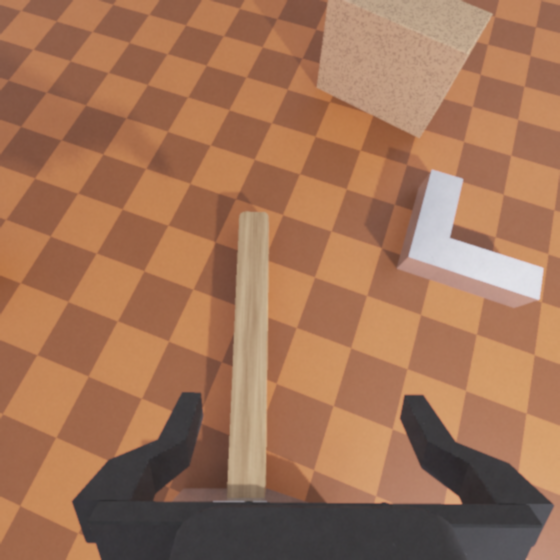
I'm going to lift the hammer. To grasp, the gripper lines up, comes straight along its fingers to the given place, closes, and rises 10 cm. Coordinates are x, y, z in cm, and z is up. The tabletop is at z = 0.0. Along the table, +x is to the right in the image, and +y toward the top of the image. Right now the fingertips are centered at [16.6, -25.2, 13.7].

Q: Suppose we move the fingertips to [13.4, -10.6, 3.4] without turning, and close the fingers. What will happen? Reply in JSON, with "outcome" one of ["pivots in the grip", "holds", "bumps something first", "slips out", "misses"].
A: {"outcome": "misses"}

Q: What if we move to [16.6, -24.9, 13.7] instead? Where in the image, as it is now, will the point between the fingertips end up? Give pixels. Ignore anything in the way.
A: [301, 397]

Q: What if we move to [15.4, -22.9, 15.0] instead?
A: [272, 347]

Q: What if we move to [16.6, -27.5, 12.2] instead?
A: [300, 461]

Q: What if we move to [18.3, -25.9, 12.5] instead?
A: [340, 421]

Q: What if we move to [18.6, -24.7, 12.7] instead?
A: [345, 393]

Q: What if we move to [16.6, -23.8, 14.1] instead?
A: [302, 369]

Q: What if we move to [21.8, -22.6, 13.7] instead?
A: [421, 343]

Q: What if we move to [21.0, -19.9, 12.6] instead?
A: [388, 290]
